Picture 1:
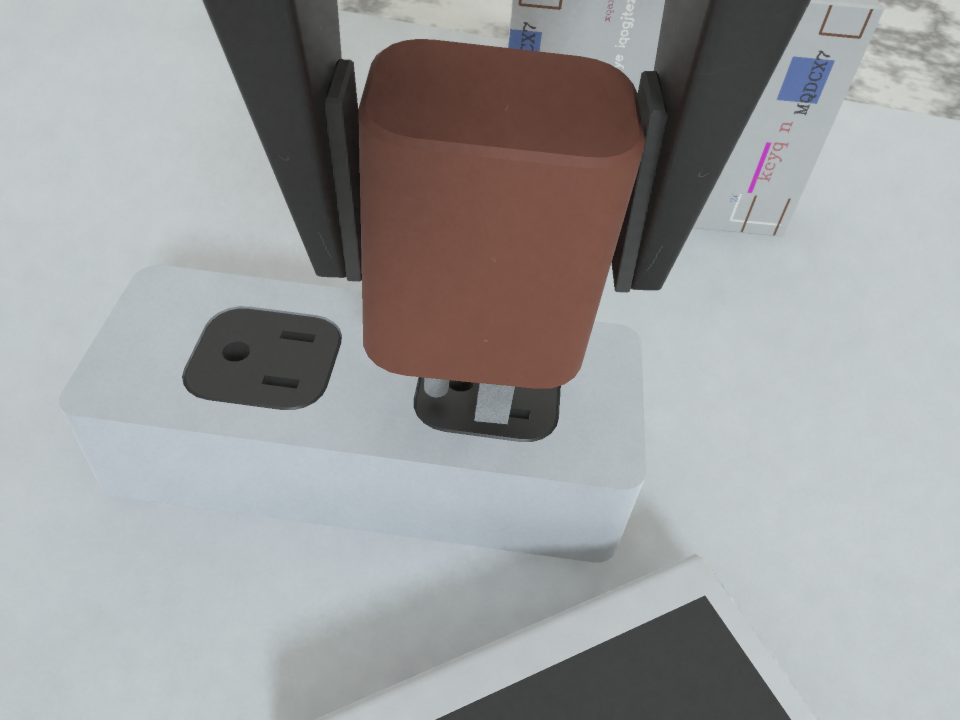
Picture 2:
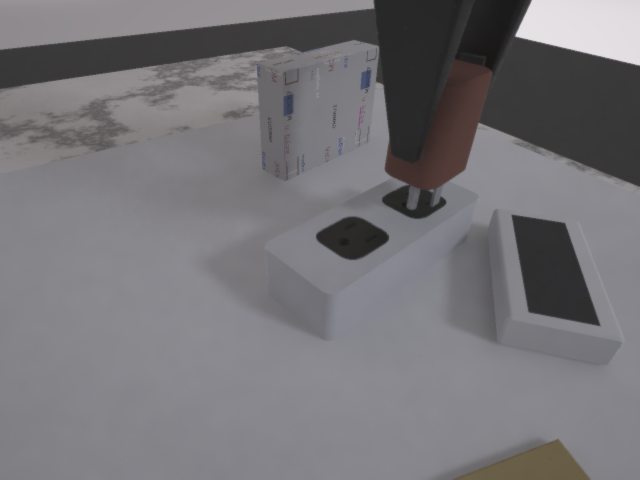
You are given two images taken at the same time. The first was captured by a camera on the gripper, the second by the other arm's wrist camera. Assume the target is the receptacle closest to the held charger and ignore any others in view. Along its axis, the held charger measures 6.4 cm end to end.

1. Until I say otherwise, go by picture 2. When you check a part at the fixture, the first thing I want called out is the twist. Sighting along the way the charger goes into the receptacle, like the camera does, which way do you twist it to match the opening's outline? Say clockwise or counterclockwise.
clockwise

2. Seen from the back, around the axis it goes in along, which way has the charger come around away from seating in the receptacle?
Counterclockwise

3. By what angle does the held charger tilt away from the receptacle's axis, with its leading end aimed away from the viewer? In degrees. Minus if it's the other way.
-1

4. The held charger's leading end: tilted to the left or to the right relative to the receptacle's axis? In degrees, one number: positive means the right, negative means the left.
-1

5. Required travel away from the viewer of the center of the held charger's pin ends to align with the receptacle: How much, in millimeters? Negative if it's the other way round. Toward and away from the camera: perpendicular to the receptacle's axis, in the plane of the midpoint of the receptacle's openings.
6.2

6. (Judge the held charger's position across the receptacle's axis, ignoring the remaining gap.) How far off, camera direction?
6.2 mm too close to the camera.
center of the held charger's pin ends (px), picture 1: (466, 392)
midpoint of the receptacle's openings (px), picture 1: (489, 385)
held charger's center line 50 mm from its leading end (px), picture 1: (493, 179)
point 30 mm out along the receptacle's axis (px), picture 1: (503, 272)
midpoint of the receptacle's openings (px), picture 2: (414, 200)
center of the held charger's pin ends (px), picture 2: (417, 203)
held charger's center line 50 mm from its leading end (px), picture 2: (439, 103)
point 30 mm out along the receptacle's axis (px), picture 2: (424, 146)
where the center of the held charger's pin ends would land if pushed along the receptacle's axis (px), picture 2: (416, 207)
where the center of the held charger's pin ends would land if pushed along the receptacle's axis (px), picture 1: (465, 400)
